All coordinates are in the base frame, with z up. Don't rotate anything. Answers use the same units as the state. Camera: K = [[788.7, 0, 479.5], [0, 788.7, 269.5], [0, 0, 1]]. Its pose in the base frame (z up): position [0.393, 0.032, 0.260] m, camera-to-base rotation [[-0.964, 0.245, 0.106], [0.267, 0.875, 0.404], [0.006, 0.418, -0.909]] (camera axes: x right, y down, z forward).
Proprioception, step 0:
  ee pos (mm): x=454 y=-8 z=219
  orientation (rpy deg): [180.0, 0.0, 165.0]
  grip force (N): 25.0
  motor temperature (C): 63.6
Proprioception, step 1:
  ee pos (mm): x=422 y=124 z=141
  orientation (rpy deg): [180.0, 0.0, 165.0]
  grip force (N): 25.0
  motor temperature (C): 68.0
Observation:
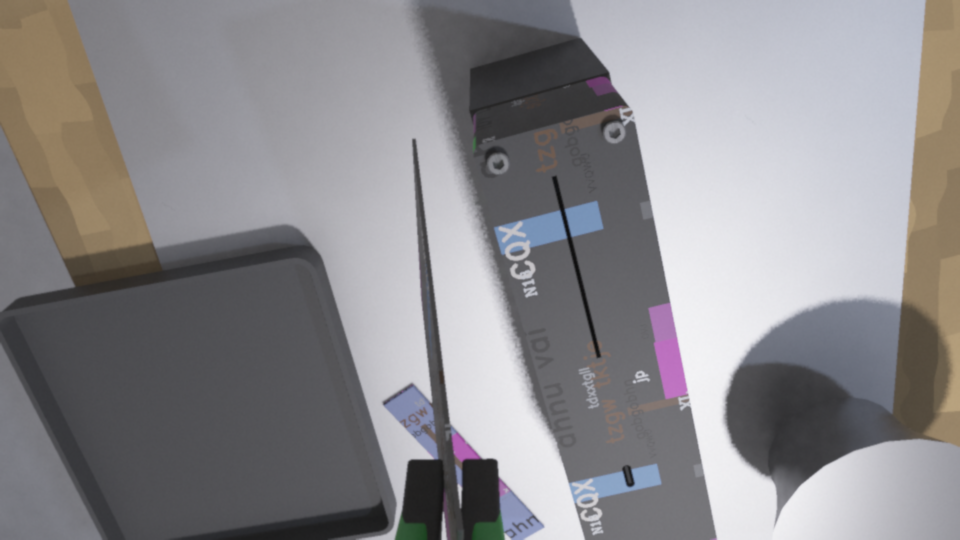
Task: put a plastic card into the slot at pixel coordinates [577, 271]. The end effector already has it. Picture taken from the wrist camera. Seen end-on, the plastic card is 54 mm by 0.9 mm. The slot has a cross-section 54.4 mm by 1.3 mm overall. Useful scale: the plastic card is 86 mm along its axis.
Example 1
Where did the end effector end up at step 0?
x=454 y=-8 z=219

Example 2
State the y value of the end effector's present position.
124
